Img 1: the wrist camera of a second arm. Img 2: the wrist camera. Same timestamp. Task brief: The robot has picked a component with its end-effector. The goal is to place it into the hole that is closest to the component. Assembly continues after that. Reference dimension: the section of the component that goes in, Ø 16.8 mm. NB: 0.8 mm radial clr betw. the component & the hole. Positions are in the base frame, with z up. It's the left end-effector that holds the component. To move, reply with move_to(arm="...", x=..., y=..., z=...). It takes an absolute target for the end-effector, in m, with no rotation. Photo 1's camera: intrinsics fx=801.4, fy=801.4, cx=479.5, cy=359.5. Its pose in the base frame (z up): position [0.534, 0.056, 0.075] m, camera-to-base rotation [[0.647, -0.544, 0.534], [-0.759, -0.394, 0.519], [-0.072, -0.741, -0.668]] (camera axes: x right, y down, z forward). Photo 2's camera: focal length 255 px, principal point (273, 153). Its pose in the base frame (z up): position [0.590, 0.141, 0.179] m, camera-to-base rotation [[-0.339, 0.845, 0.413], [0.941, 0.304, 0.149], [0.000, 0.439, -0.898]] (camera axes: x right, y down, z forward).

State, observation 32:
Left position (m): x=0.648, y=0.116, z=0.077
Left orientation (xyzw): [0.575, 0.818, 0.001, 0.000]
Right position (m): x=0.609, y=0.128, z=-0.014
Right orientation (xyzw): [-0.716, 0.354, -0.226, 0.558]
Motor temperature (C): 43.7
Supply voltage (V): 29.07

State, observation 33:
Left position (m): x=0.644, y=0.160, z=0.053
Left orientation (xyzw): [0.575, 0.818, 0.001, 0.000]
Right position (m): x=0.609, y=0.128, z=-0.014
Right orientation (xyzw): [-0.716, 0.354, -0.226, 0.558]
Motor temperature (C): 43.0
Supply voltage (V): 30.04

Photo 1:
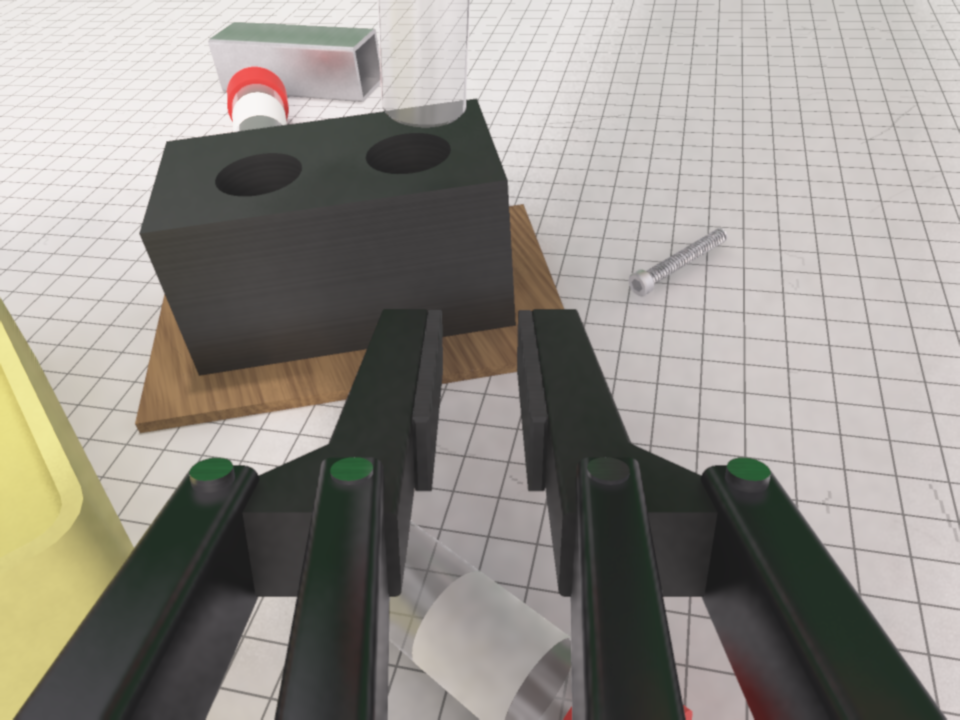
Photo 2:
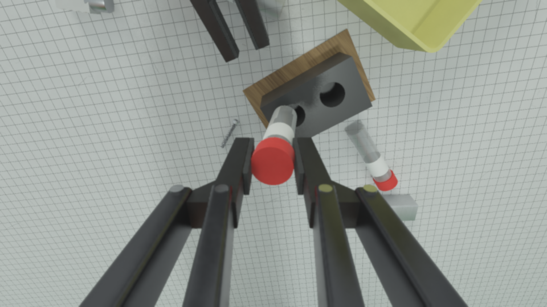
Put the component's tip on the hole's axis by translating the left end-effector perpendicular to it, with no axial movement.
move_to(arm="left", x=0.645, y=0.167, z=0.053)
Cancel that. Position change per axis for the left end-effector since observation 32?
x=-0.004, y=0.044, z=-0.024
